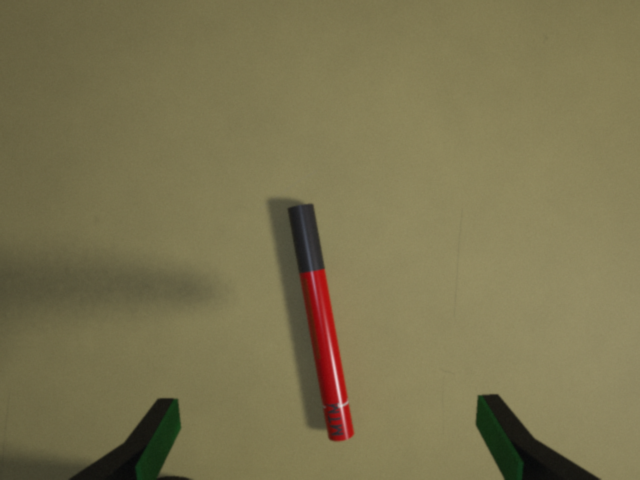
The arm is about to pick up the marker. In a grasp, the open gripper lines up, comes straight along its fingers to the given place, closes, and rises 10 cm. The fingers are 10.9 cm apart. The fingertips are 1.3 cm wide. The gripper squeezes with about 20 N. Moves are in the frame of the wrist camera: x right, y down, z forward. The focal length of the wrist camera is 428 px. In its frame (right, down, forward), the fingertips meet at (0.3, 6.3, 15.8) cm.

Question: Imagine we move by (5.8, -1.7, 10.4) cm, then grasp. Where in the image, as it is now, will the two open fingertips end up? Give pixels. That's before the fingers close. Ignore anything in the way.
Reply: (330, 317) and (509, 314)

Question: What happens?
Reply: A finger hits the marker on the way in.

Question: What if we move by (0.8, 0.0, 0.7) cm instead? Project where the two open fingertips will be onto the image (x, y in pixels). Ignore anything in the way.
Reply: (206, 406) and (491, 402)

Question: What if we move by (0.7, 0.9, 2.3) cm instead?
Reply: (215, 412) and (473, 409)
